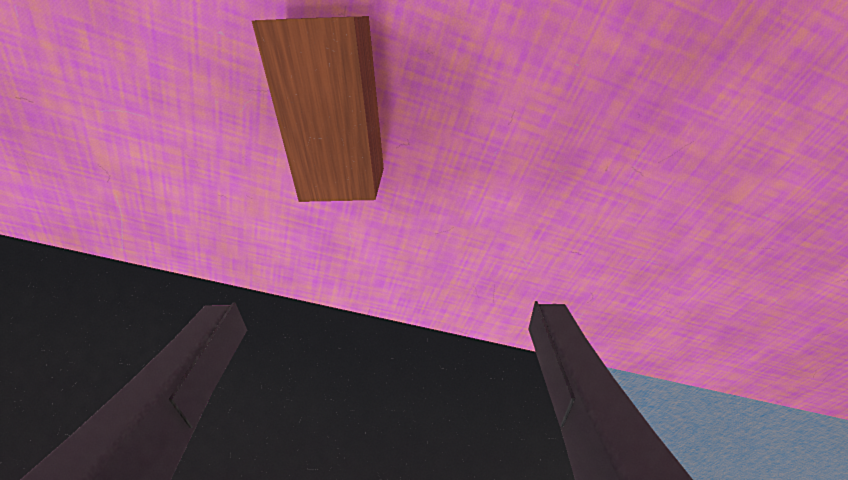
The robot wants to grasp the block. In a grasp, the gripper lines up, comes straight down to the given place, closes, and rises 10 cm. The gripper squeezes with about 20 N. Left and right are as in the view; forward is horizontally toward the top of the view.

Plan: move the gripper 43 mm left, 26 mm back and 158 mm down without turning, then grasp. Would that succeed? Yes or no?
Yes

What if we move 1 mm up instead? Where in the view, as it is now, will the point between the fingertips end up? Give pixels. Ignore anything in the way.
(385, 320)

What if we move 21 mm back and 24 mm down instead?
(396, 308)

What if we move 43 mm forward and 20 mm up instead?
(349, 191)

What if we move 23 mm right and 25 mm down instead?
(470, 255)

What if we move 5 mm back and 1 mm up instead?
(387, 332)

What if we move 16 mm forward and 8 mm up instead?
(377, 290)

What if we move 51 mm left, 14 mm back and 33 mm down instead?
(252, 272)

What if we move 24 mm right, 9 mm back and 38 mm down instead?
(466, 253)
